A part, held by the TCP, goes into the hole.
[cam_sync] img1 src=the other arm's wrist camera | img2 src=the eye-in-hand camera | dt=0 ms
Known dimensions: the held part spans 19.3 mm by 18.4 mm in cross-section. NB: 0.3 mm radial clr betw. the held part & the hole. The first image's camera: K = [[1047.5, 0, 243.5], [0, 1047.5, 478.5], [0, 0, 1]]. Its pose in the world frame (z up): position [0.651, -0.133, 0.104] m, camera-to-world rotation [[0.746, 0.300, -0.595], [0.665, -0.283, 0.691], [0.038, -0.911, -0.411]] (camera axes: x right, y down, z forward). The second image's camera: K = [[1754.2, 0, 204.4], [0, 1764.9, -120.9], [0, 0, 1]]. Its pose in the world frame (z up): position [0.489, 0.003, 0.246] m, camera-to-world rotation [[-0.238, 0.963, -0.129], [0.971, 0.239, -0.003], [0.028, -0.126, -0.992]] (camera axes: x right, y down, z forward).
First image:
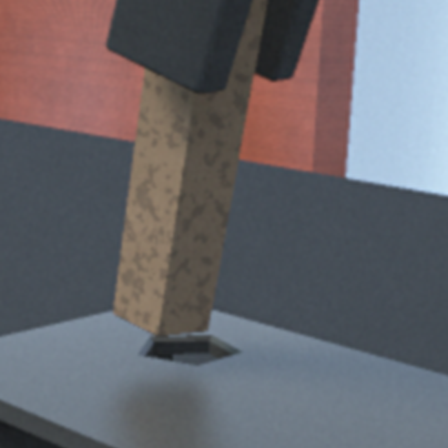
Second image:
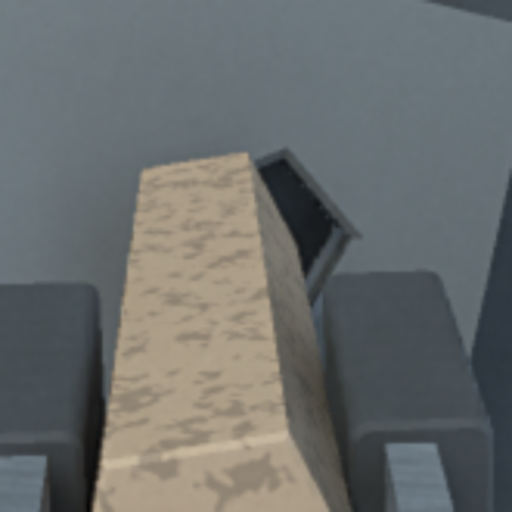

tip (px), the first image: [161, 318]
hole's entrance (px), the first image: [188, 348]
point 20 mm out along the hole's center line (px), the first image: [189, 253]
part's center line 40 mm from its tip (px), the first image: [192, 117]
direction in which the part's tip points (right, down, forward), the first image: [-0.18, 0.85, 0.49]
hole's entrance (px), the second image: [264, 246]
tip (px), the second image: [206, 231]
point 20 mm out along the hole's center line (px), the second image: [275, 261]
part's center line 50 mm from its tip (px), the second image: [210, 380]
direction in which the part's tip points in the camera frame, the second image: [-0.01, -0.05, 1.00]
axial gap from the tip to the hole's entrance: 8 mm
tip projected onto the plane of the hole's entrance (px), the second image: [204, 226]
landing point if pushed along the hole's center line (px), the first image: [161, 354]
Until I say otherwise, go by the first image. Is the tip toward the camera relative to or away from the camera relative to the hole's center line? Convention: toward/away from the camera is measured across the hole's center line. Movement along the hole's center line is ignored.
toward
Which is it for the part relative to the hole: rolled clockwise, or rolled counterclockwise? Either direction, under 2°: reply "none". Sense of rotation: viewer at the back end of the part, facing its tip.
clockwise
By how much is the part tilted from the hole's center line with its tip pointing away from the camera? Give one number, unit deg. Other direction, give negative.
6
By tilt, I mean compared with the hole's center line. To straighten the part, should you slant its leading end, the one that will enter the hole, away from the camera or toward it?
toward
